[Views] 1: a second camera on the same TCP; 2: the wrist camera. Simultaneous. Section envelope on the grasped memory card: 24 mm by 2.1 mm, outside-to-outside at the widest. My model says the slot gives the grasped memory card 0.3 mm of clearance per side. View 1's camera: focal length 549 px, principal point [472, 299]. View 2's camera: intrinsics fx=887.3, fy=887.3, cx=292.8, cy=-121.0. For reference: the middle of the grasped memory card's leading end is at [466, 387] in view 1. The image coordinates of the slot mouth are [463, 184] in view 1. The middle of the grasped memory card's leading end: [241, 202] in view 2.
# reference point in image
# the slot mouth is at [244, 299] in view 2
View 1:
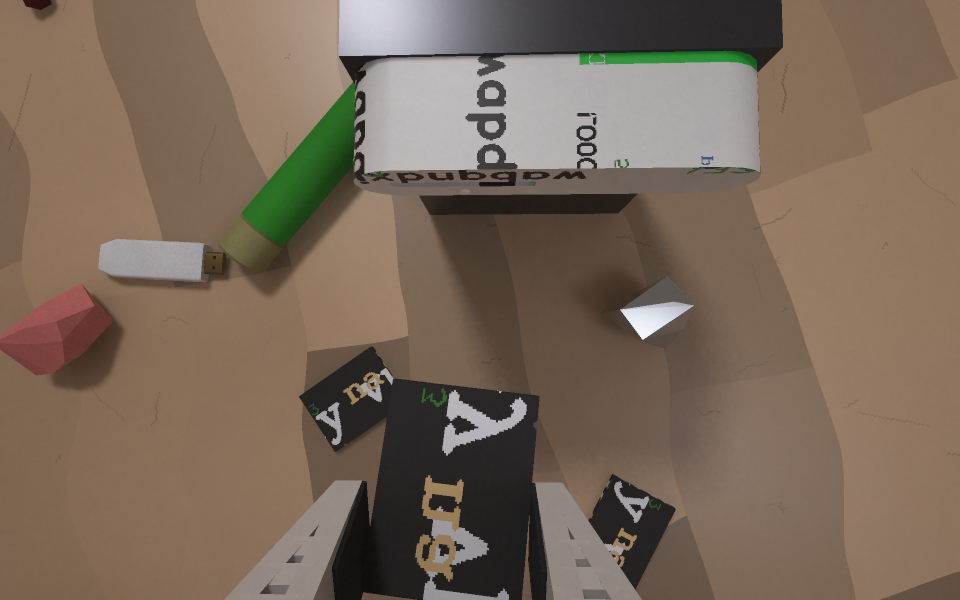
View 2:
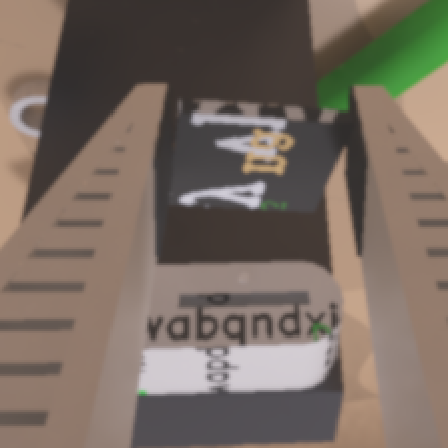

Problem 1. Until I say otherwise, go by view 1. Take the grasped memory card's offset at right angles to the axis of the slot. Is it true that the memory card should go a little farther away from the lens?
Yes
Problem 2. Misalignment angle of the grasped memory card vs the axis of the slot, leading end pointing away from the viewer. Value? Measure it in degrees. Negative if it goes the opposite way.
11
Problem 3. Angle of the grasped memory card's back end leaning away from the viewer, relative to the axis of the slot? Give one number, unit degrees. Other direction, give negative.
-11
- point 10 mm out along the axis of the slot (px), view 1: [462, 242]
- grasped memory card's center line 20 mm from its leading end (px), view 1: [450, 516]
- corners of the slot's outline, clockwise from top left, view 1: [390, 183], [535, 181], [534, 185], [393, 187]
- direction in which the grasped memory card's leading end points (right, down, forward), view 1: [0.12, -0.96, 0.25]
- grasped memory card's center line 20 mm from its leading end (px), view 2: [256, 149]
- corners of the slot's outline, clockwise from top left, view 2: [178, 294], [309, 291], [310, 305], [178, 308]
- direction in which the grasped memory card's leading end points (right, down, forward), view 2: [-0.15, 0.65, 0.74]
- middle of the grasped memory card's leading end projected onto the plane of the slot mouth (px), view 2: [240, 307]
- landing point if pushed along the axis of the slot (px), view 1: [467, 182]
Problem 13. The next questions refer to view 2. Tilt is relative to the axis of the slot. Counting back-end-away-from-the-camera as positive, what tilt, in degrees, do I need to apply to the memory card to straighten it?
11 degrees
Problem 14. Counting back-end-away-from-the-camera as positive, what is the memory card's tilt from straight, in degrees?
-11 degrees
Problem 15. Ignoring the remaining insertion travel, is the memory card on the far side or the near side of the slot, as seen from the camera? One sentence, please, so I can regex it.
It is on the near side.
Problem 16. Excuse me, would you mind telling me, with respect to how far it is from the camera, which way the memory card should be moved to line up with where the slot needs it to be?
Farther from the camera
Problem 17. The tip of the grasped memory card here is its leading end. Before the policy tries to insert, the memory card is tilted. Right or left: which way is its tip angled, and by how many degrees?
Left, 6 degrees
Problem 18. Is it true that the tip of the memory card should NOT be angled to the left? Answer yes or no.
yes
